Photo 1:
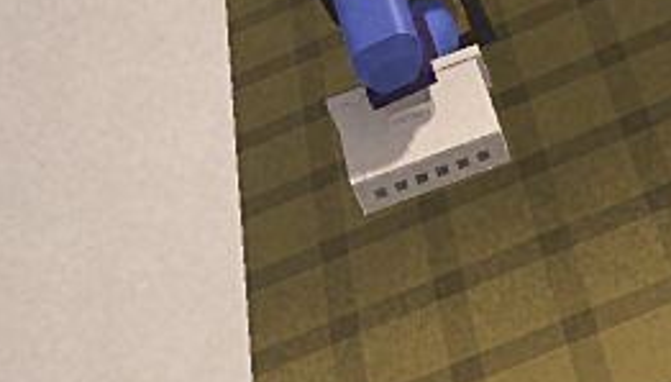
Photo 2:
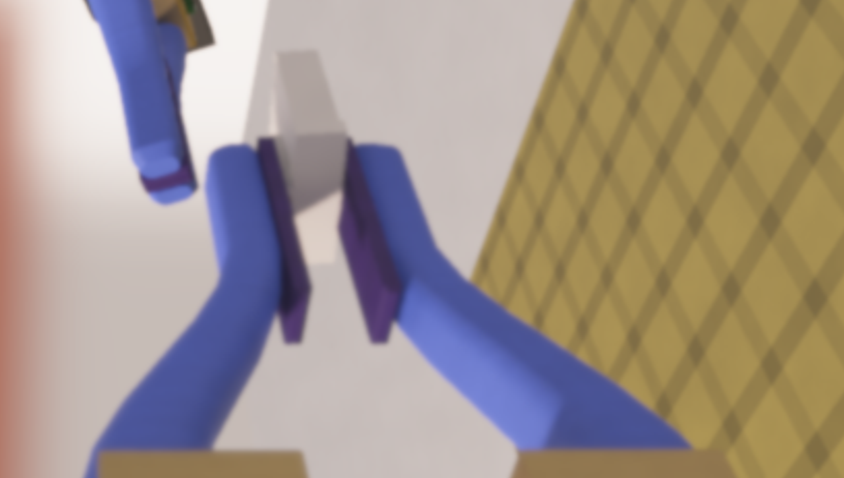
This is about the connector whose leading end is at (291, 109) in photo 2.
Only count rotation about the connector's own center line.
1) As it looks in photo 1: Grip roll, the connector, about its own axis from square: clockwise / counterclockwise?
Clockwise
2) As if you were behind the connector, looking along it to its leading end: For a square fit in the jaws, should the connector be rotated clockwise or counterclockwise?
Clockwise
